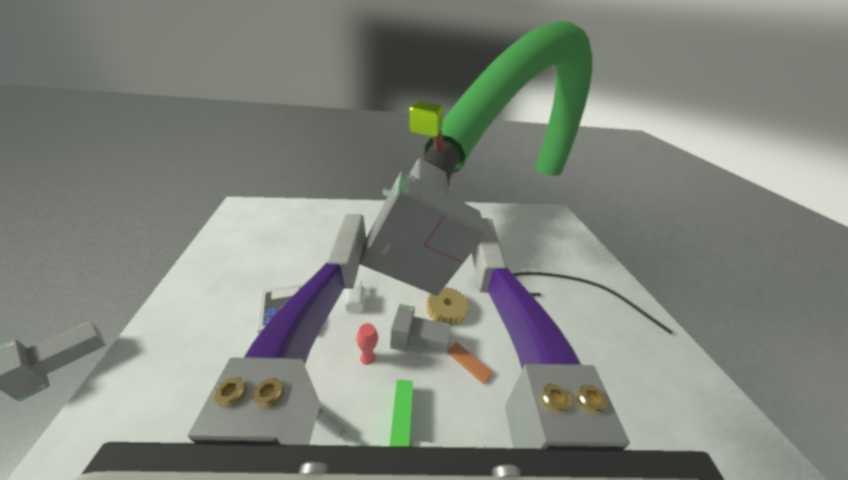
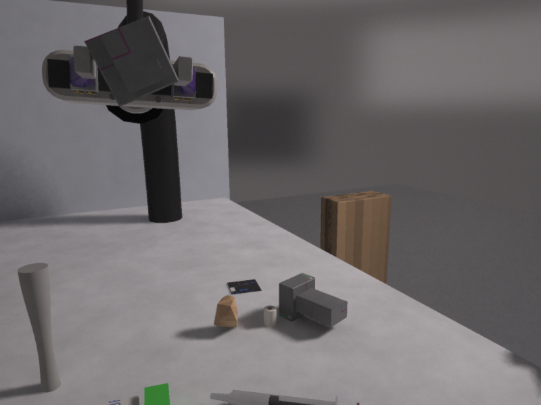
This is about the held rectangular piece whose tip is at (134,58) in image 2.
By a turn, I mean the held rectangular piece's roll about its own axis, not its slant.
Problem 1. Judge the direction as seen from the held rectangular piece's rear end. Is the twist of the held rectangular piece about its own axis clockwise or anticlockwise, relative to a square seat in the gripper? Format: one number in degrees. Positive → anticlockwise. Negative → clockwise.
-27

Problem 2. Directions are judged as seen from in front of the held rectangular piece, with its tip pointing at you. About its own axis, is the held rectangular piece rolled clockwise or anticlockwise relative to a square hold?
anticlockwise
